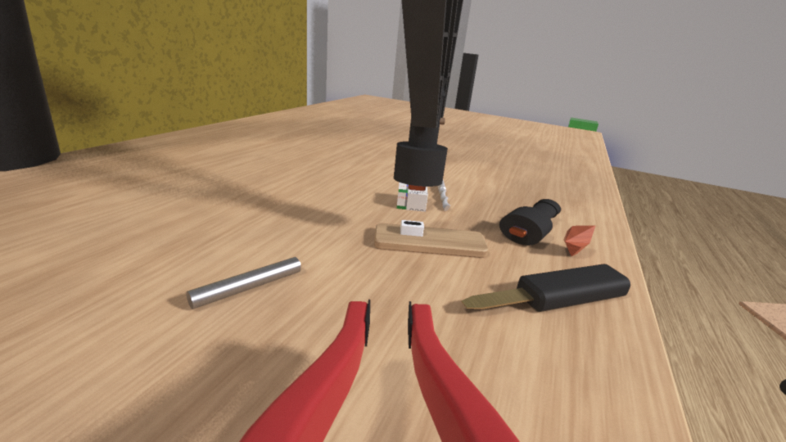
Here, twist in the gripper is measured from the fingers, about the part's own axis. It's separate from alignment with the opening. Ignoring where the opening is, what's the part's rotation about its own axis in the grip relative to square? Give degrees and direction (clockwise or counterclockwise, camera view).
17° counterclockwise
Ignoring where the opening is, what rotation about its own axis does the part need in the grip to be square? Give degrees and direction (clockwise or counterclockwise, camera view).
17° clockwise
